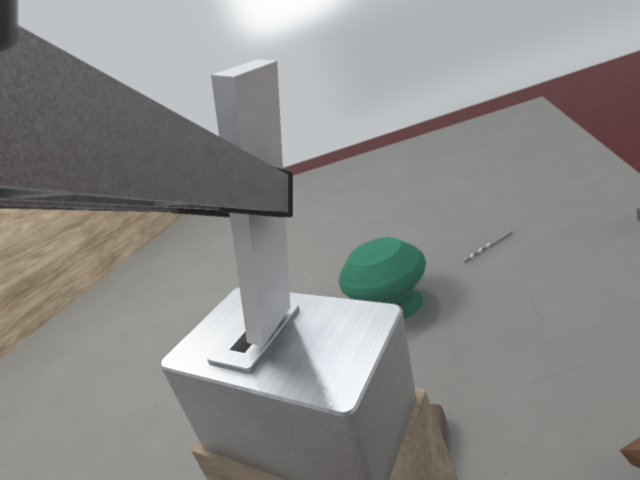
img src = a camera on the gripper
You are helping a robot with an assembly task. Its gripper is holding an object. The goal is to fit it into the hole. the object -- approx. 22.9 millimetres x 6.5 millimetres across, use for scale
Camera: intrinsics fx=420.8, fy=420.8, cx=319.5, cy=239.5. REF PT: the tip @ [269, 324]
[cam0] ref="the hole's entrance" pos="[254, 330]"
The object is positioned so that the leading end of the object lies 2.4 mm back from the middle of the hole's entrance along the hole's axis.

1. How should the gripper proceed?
Tilt the object's tail end 10° left and 9° farther from the camera, pivoting on its tip. Turn it 4° clockwise, as seen from its tail end. Move the object 6.1 mm left and 3.4 mm farther from the camera. Then slide it straight in.
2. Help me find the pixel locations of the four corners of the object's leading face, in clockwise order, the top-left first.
[276, 303], [290, 307], [262, 347], [247, 342]
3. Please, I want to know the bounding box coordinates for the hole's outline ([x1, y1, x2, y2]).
[228, 309, 278, 353]
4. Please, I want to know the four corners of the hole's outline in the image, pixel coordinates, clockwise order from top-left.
[263, 309], [278, 312], [244, 353], [228, 350]
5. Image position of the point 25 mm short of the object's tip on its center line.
[265, 271]
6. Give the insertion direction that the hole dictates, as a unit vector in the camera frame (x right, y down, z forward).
[0.22, 0.87, 0.45]
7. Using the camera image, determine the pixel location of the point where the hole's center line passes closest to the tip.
[253, 325]
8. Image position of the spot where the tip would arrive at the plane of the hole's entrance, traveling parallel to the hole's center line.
[271, 329]
